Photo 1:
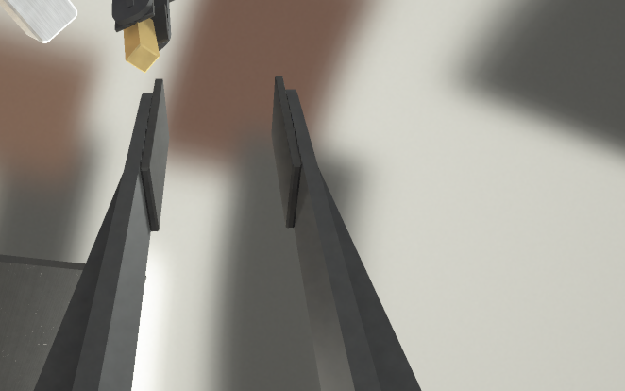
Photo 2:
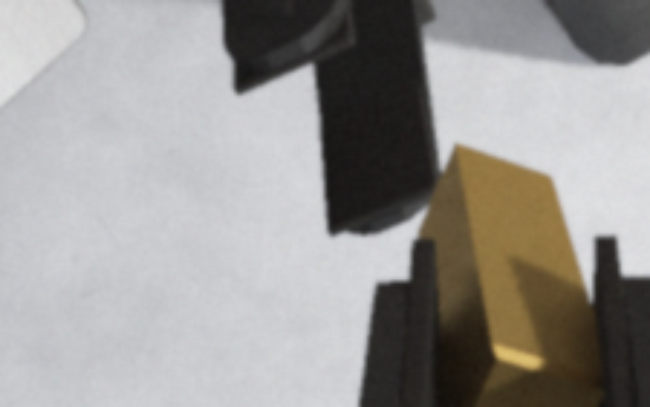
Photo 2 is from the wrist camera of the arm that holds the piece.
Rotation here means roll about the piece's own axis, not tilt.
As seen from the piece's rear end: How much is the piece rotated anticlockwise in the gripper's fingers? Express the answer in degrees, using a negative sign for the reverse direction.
-24
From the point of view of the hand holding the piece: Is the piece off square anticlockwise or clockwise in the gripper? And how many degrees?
clockwise, 24 deg
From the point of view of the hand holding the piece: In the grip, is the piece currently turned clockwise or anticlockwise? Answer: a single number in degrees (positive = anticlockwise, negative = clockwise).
-24
